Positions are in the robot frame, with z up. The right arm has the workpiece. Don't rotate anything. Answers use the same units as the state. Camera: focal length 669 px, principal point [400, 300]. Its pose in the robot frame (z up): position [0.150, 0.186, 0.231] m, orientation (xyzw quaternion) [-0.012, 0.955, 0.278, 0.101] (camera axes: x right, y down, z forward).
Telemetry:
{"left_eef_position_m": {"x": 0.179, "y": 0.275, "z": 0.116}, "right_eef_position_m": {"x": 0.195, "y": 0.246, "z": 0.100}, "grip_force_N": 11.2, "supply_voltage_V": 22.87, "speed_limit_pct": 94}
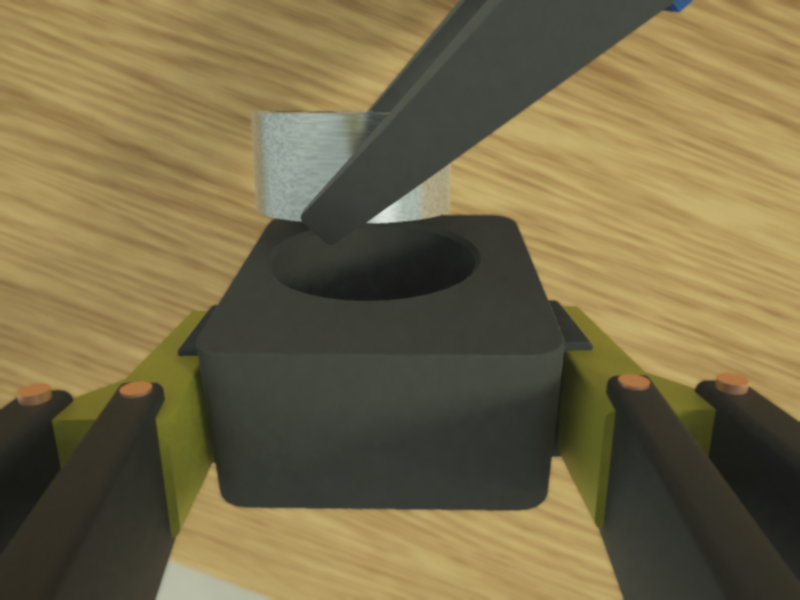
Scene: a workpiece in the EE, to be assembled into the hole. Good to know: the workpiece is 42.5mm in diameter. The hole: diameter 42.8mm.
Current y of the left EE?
0.275

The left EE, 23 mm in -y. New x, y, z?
{"x": 0.179, "y": 0.252, "z": 0.116}
